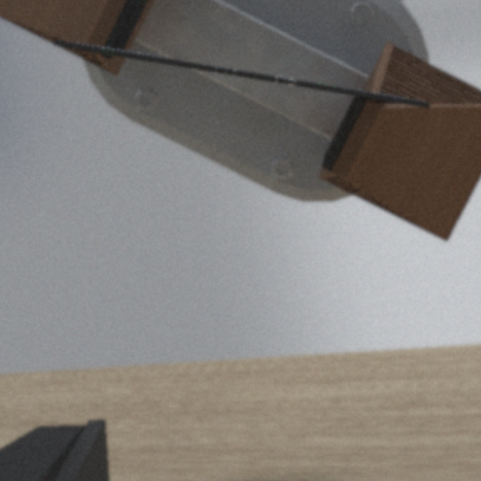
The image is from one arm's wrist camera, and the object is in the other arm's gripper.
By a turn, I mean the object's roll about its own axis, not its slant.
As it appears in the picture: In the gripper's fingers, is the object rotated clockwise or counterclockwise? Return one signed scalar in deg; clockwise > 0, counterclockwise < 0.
-17.4

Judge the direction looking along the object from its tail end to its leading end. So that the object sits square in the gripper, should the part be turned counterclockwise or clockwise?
counterclockwise
